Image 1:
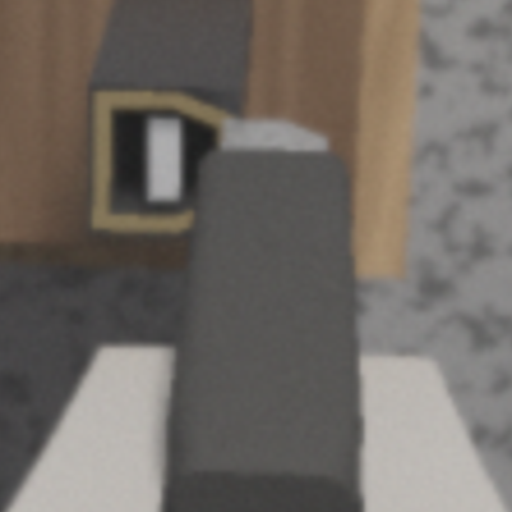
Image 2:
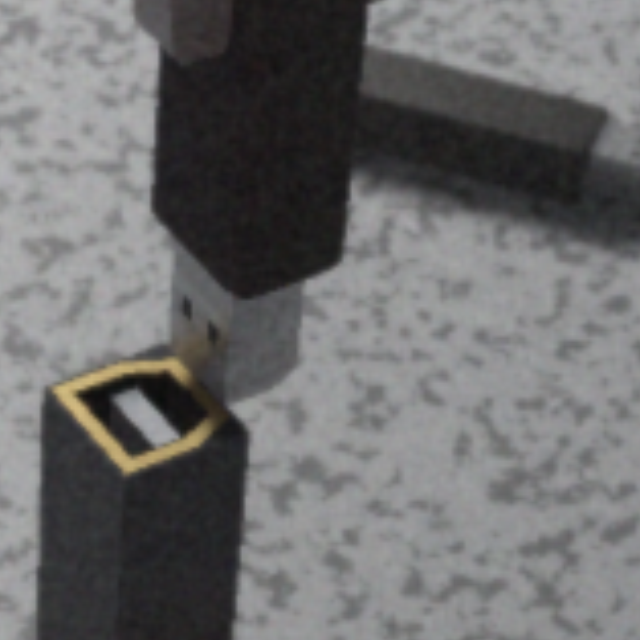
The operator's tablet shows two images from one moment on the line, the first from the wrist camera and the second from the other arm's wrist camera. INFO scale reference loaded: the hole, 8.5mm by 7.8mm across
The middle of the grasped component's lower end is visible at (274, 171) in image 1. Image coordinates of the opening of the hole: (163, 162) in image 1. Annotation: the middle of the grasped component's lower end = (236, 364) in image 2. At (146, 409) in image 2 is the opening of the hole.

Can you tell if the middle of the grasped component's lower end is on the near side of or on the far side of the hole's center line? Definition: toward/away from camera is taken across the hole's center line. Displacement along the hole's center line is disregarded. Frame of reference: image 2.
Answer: Far side
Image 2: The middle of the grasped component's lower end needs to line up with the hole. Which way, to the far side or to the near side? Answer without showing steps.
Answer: Near side
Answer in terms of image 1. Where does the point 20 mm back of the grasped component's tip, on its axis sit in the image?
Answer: (269, 288)
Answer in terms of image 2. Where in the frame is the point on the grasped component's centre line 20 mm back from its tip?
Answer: (252, 150)
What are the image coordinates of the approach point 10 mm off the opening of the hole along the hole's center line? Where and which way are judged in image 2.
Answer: (151, 305)
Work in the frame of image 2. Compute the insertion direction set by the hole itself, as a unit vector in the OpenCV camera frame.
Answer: [-0.05, 0.74, 0.67]
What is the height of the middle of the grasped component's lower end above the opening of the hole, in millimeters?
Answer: 1.1
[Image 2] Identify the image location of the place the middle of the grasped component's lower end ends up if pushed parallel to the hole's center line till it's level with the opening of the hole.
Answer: (235, 375)
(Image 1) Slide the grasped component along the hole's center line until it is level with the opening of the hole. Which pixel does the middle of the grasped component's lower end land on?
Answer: (274, 166)
